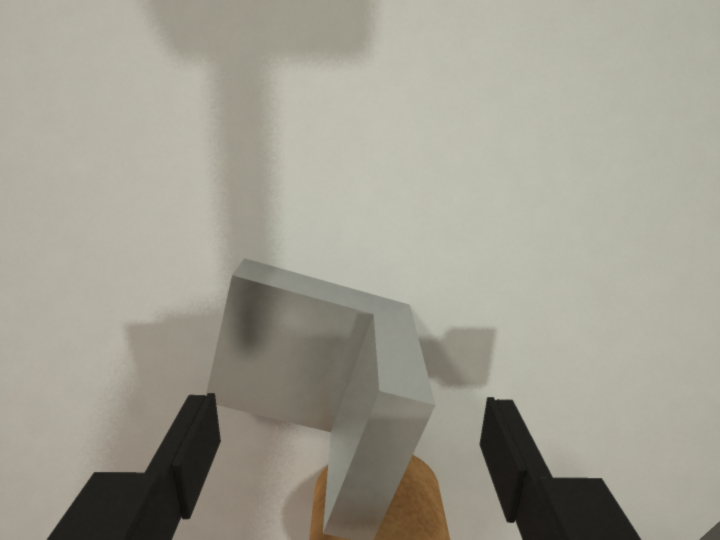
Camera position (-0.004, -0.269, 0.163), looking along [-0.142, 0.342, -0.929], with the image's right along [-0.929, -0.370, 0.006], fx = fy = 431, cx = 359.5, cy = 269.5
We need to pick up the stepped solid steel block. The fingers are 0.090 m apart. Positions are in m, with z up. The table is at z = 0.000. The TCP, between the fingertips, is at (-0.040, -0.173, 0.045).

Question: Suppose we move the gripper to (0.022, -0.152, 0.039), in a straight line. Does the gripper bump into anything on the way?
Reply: Yes

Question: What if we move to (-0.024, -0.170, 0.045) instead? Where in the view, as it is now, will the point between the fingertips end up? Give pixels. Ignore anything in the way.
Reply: (303, 413)
